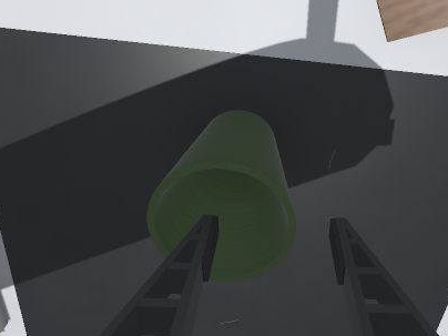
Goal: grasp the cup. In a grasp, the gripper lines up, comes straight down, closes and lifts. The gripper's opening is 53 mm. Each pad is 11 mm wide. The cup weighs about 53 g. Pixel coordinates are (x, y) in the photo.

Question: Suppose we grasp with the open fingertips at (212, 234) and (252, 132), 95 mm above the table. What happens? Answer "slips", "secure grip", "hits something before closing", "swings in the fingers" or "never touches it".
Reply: never touches it
